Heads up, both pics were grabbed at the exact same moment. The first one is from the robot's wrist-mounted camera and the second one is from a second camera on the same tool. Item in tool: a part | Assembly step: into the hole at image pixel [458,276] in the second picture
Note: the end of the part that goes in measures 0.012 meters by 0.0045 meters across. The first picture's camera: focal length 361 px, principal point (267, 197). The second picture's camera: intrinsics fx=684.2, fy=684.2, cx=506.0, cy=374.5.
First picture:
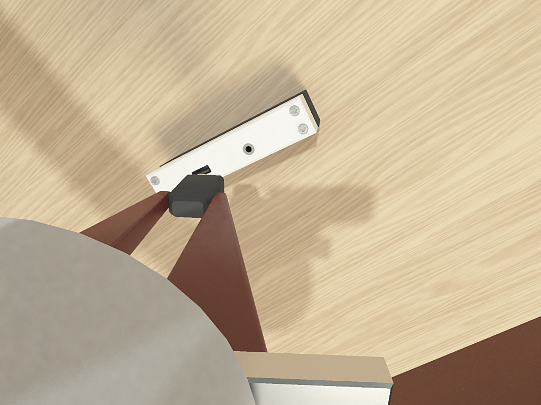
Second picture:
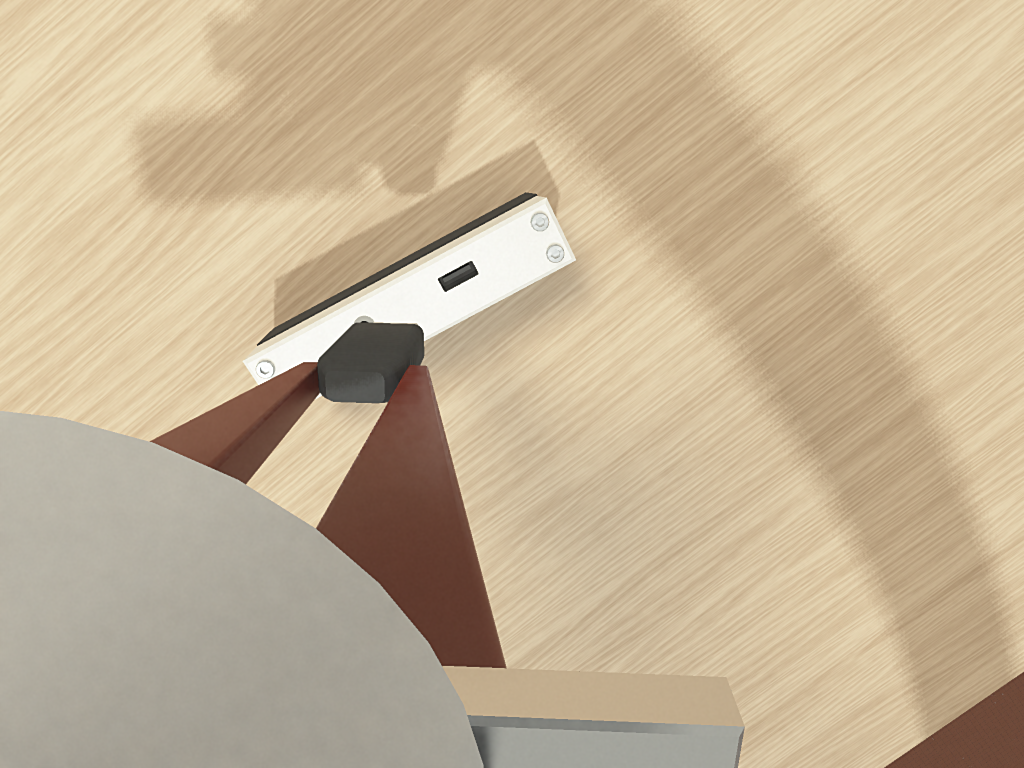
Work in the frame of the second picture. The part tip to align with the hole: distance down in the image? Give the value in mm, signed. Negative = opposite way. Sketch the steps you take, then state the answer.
Tip at (396, 330), hole at (458, 276)
Gap along the axis ≈ 38.4 mm
Pushed straight in, it lands at (401, 305)
Its miss has a component of 27.6 px down in the image
Scale that way ≈ 3.12 px/mm
Offset = 27.6 / 3.12 = 8.8 mm
So: -8.8

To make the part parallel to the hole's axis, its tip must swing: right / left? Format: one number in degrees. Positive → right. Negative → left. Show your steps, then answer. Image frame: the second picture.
Tip at (396, 330)
30 mm back along its center line: (371, 364)
If it were straight, that would be at (390, 359)
The difference has a component of 18.8 px left
At about 4.51 px/mm, that's 18.8 / 4.51 = 4.2 mm
Its rear end leans asin(4.2 / 30) = 8° that way, so its tip points right
So: -8

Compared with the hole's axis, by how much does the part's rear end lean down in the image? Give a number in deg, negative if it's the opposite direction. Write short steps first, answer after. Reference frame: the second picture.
Tip at (396, 330)
30 mm back along its center line: (371, 364)
If it were straight, that would be at (390, 359)
The difference has a component of 5.1 px down in the image
At about 4.31 px/mm, that's 5.1 / 4.31 = 1.2 mm
Its rear end leans asin(1.2 / 30) = 2° that way, so its tip points up in the image
So: 2

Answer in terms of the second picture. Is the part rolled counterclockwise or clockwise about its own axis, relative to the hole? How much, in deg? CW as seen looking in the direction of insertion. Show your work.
Across its tip, its midline runs from (373, 329) to (418, 331)
Matched to the hole, that would run from (376, 340) to (415, 320)
So it's rolled about 29° clockwise
So: clockwise, 29°

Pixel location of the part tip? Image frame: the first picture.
(209, 178)

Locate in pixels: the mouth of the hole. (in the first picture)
(201, 172)

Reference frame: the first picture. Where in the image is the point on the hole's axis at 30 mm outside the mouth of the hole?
(182, 187)

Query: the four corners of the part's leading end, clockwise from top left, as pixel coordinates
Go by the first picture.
(197, 173), (221, 174), (221, 183), (197, 182)

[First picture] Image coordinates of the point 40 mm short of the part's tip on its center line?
(191, 204)

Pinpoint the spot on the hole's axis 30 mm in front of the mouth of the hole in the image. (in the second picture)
(462, 291)

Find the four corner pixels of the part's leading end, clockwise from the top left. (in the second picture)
(373, 321), (418, 323), (418, 339), (373, 338)

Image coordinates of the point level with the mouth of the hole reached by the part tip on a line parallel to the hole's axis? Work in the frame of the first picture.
(229, 159)

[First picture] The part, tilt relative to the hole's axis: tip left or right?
left

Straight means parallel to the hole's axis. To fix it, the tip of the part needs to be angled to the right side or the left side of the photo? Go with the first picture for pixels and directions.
It needs to be angled to the right side.
